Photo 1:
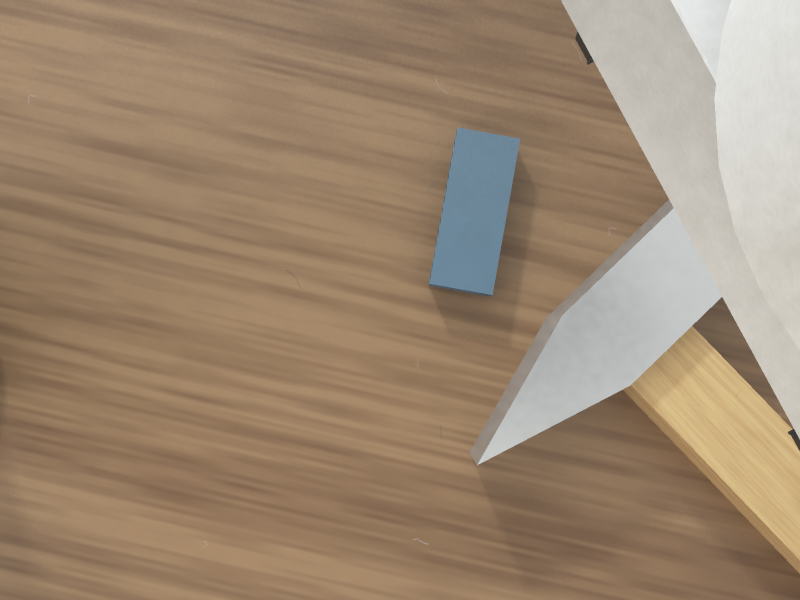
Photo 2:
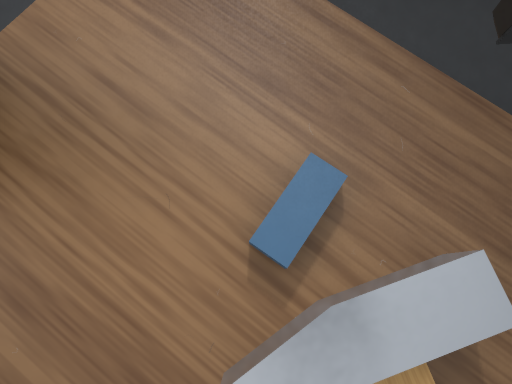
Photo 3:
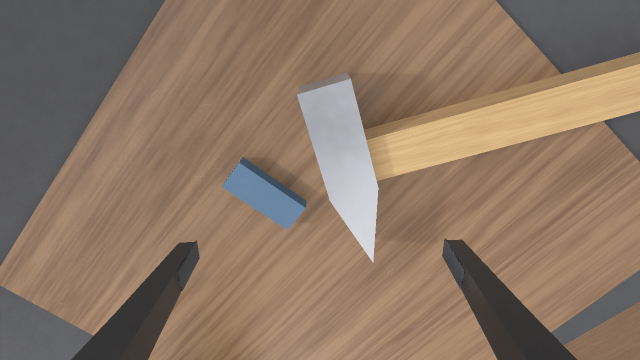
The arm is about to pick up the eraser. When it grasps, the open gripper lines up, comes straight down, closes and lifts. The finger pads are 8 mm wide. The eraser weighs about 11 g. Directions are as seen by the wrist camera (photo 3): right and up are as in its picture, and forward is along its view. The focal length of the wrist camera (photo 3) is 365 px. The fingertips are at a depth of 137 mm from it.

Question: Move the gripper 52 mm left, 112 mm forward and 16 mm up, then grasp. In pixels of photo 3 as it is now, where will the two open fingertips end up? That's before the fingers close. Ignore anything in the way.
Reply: (177, 195) and (312, 193)

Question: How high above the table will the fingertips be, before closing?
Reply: 6 mm

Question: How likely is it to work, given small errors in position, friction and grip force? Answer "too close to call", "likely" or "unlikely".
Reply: likely

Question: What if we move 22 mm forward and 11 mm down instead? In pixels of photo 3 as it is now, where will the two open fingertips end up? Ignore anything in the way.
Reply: (215, 265) and (426, 263)

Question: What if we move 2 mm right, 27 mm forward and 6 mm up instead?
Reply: (222, 224) and (426, 222)

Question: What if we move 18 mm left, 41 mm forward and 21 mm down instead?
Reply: (189, 276) and (378, 274)

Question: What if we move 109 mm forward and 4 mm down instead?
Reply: (252, 224) and (388, 223)
